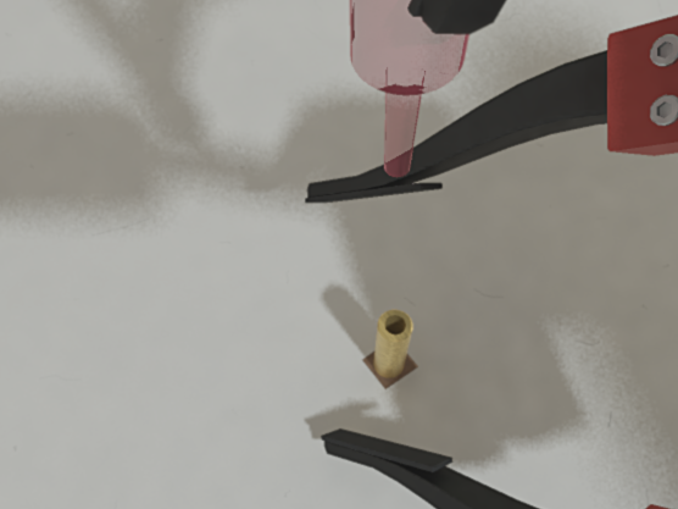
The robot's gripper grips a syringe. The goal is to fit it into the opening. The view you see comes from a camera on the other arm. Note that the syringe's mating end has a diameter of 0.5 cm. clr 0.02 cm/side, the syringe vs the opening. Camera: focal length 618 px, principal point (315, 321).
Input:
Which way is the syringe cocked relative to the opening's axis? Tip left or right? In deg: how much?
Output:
Right, 0.7 degrees
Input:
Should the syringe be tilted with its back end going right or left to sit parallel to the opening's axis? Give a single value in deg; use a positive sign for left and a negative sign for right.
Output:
-0.7
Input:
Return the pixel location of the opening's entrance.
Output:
(395, 324)
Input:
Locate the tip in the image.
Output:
(397, 166)
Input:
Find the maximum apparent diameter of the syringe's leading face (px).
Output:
26 px
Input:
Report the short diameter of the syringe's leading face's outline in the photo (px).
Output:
21 px
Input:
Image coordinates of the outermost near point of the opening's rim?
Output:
(393, 334)
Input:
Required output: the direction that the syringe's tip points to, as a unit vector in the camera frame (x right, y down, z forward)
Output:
[0.06, 0.41, 0.91]
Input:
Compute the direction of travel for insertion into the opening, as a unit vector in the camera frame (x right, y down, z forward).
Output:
[0.05, 0.40, 0.92]
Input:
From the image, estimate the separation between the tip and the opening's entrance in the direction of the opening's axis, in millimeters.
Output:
63 mm
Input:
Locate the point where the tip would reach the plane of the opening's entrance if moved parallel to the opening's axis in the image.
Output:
(380, 324)
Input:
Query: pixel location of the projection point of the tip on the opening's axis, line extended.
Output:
(420, 167)
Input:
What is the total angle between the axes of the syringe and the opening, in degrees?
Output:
1.2 degrees
